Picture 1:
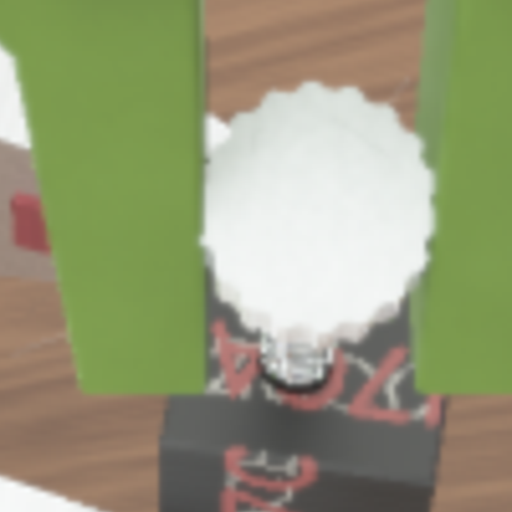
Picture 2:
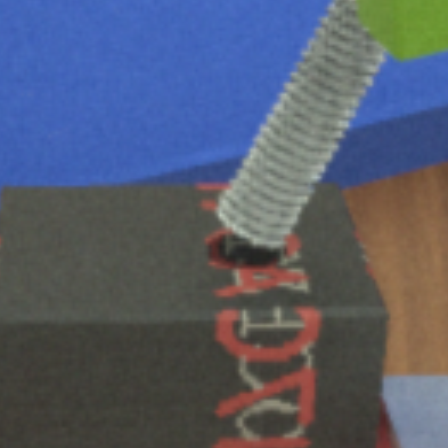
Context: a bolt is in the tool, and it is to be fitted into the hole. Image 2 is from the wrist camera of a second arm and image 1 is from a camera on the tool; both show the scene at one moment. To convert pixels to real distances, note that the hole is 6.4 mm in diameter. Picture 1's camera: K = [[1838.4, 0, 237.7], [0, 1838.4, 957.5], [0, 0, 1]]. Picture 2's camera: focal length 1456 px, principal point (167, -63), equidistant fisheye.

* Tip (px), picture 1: (297, 347)
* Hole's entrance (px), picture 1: (296, 362)
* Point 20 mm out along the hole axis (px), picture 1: (310, 181)
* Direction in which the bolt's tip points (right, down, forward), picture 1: [0.00, -0.11, 0.99]
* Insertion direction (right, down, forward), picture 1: [-0.02, 0.34, 0.94]
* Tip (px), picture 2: (248, 227)
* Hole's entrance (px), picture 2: (245, 250)
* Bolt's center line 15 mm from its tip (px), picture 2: (341, 60)
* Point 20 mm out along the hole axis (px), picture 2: (255, 5)
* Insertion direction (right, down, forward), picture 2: [-0.02, 0.96, 0.27]
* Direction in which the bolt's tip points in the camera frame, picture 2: [-0.45, 0.88, 0.17]
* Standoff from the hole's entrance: 2.0 mm
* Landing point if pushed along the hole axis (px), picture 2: (247, 249)
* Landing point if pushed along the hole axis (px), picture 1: (296, 363)
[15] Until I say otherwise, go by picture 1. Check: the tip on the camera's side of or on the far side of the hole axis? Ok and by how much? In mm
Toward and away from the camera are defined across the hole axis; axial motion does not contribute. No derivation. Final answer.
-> Camera's side, 0.2 mm
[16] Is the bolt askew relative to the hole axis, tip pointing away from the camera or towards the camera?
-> Away
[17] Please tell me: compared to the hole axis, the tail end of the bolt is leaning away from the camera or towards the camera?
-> Towards
